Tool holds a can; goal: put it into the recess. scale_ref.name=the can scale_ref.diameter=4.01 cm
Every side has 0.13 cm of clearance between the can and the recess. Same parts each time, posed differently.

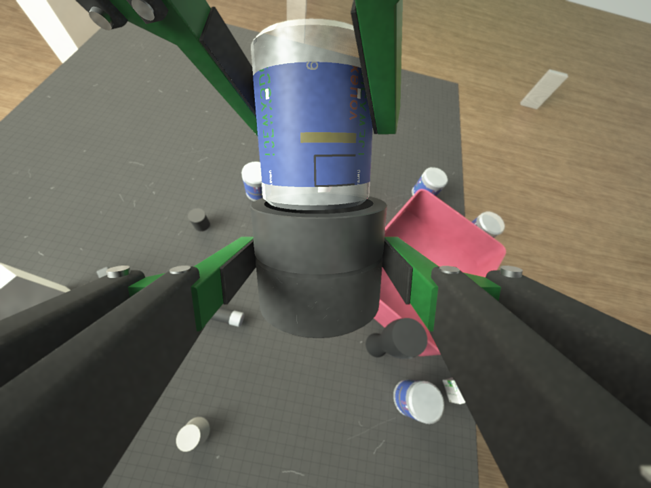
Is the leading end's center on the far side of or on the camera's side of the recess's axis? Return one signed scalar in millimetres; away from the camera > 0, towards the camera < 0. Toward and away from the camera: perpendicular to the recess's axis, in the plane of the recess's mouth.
-3
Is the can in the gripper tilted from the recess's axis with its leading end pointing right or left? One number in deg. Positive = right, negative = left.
0
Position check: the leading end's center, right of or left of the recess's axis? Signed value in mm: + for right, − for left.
-1

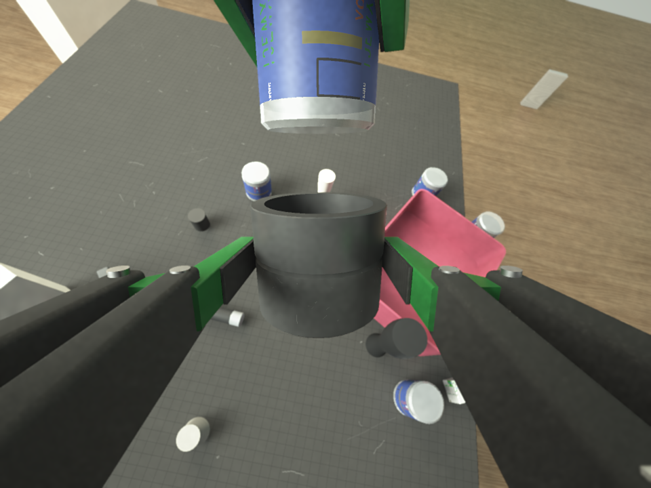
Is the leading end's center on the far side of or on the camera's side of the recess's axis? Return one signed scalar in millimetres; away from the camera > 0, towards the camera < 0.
0
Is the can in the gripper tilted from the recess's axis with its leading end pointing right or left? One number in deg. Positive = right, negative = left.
0
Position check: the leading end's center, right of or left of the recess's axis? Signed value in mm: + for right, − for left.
0

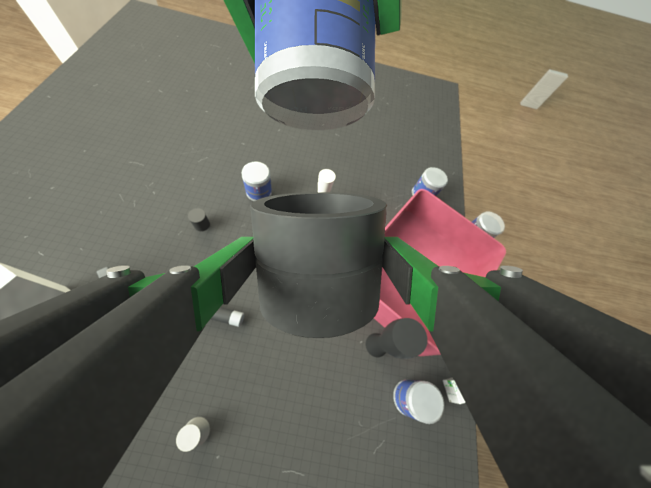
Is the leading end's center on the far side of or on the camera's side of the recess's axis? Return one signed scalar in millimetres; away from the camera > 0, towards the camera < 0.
-3
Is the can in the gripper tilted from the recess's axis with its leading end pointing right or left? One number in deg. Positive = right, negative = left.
-1
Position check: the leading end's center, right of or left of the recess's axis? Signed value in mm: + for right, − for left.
-1

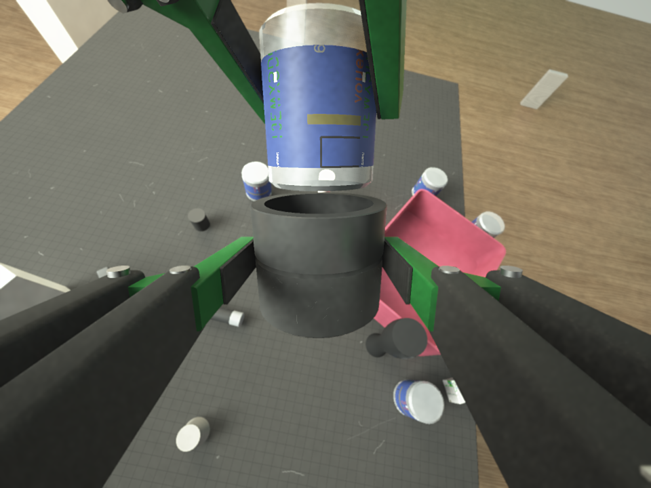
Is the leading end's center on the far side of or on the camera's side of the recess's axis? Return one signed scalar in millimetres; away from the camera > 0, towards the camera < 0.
+2
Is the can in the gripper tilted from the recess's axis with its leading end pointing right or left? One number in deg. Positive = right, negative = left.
0
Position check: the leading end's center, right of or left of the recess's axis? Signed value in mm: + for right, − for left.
+1

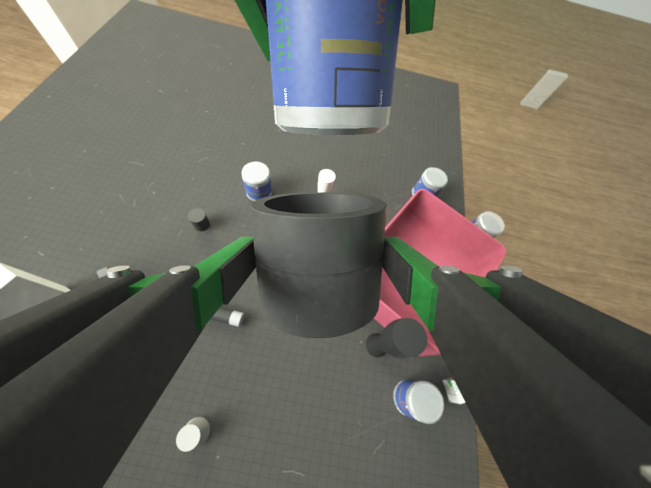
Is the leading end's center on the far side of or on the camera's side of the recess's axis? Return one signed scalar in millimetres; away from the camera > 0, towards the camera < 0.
0
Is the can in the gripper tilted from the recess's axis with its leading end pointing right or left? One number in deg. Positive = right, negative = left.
0
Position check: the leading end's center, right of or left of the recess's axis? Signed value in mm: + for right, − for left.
+5

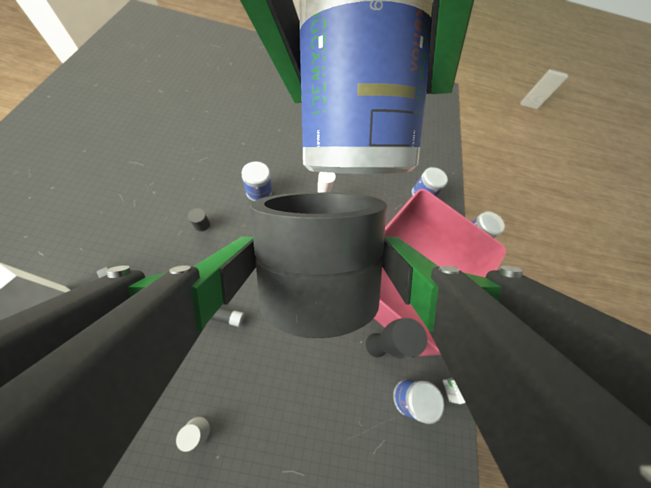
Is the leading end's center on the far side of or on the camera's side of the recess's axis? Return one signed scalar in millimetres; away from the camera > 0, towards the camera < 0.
-5
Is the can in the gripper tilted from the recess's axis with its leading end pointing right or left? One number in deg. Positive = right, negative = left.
0
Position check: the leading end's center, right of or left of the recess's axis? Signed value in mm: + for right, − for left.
+15

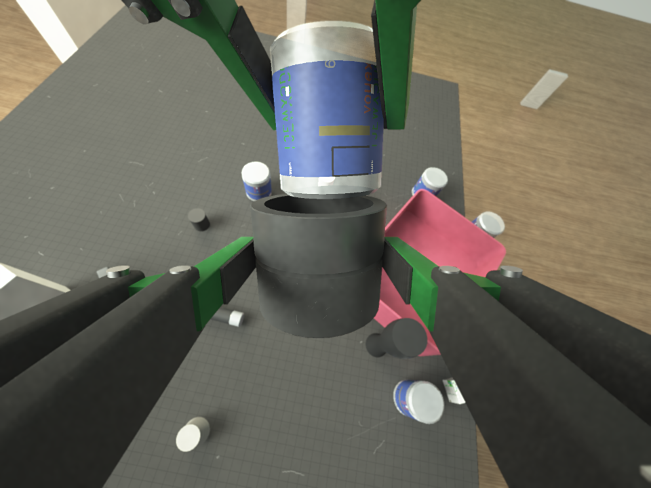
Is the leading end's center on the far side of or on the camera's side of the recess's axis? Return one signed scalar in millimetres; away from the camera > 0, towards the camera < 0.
+5
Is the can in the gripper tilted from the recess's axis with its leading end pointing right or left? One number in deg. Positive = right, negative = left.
+1
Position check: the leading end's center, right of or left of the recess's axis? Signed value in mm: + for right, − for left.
+5

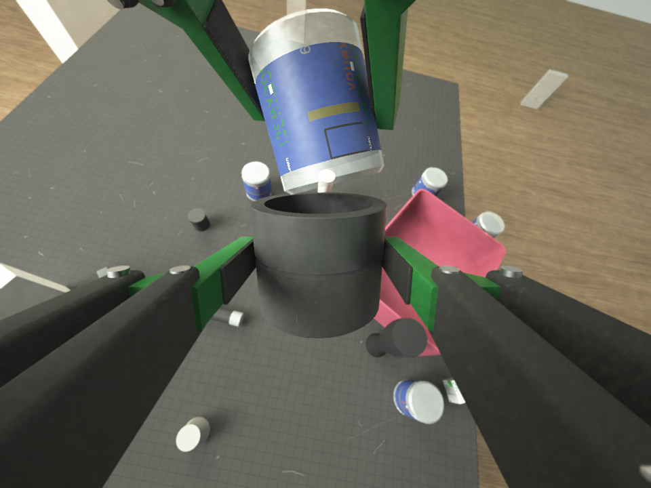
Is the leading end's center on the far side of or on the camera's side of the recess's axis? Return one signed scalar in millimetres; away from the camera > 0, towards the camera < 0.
+3
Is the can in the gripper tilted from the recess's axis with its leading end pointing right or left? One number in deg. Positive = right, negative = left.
+14
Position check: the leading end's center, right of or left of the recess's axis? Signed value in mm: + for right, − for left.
+6
